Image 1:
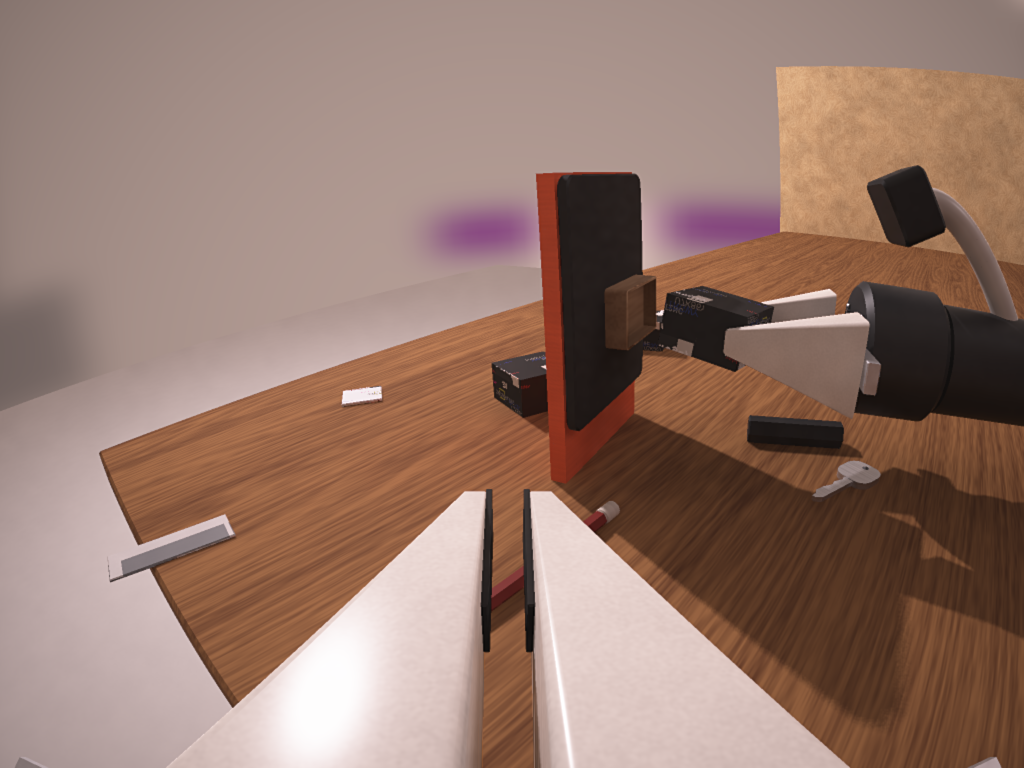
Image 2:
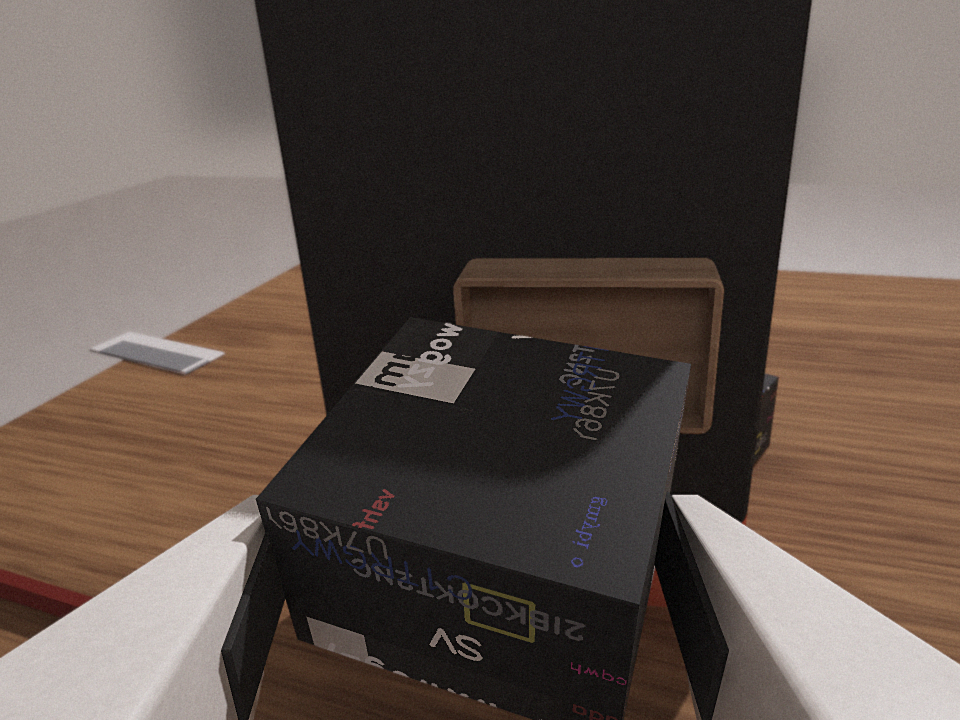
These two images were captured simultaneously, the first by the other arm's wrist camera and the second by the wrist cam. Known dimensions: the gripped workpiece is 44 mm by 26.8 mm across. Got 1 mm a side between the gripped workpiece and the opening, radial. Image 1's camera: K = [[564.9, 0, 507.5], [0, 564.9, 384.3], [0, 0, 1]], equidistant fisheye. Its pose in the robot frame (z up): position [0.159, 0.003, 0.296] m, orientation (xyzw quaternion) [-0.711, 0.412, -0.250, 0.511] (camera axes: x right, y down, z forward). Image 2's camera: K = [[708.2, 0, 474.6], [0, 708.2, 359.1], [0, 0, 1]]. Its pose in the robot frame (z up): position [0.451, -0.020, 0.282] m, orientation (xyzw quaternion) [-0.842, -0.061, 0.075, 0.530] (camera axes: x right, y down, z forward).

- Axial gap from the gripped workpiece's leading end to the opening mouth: 23 mm
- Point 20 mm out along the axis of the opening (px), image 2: (577, 409)
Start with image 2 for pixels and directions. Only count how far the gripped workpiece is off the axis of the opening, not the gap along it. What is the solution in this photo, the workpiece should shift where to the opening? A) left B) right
B
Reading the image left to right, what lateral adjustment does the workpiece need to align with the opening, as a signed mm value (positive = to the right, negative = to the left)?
+6 mm
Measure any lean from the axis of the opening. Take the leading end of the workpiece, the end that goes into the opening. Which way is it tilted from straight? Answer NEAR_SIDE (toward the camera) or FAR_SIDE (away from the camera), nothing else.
NEAR_SIDE
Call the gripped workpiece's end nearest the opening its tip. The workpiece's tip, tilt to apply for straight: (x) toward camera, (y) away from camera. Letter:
y
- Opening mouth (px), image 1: (643, 311)
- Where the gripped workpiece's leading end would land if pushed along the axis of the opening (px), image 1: (639, 309)
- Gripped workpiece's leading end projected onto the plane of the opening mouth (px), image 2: (553, 347)
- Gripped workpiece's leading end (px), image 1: (681, 313)
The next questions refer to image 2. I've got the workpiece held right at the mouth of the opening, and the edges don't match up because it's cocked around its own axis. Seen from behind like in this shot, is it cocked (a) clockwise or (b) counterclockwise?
a
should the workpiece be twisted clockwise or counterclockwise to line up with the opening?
counterclockwise
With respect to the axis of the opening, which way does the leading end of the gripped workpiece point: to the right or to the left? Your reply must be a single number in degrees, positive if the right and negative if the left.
9
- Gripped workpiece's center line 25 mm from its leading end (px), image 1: (724, 327)
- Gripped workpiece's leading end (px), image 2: (540, 407)
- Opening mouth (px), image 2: (583, 358)
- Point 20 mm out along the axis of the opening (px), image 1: (677, 314)
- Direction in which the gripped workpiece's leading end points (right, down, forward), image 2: [0.35, -0.54, 0.76]
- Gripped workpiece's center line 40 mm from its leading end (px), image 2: (447, 605)
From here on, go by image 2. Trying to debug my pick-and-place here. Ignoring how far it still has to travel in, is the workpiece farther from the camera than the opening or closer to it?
Closer
